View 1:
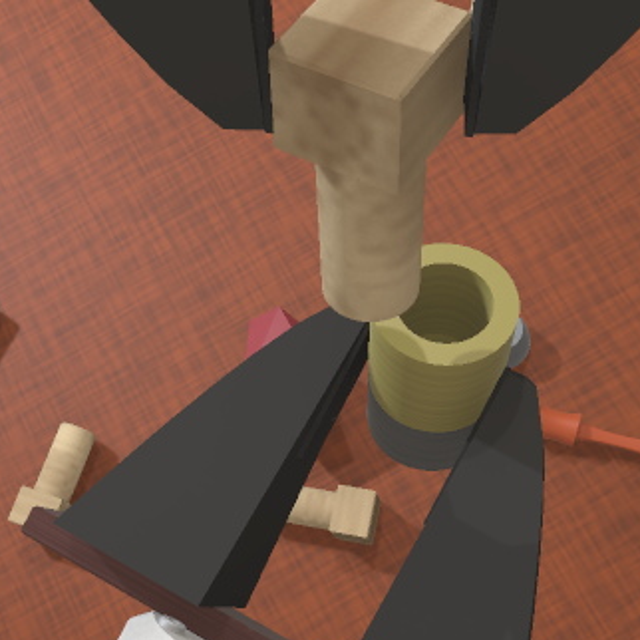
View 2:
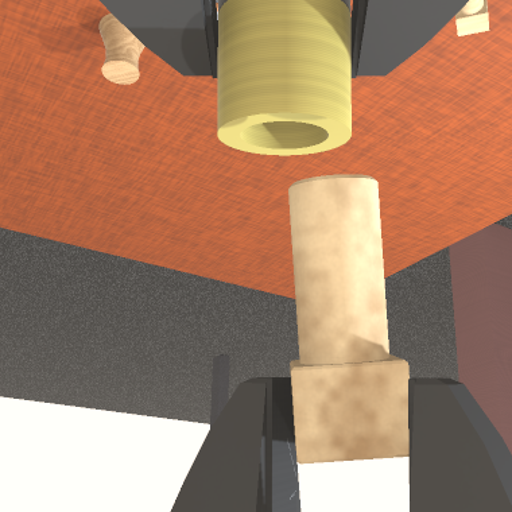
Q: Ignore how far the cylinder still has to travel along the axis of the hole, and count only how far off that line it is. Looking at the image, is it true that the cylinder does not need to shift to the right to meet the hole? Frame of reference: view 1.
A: No
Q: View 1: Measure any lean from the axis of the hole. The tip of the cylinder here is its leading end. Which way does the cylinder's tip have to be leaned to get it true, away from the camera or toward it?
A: Away
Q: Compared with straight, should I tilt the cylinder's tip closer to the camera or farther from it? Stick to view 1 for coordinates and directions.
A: Farther from the camera.
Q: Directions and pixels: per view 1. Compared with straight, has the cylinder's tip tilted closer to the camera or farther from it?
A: Closer to the camera.
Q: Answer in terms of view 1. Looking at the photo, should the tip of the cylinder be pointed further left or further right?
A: It should be pointed further left.
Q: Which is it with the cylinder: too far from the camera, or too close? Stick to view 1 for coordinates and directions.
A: Too close to the camera, 6.9 mm.
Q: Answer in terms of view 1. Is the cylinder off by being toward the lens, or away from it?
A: Toward the lens, 6.9 mm.
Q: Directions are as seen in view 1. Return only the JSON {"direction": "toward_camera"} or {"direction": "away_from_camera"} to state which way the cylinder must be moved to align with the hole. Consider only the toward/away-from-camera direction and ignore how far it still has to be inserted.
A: {"direction": "away_from_camera"}
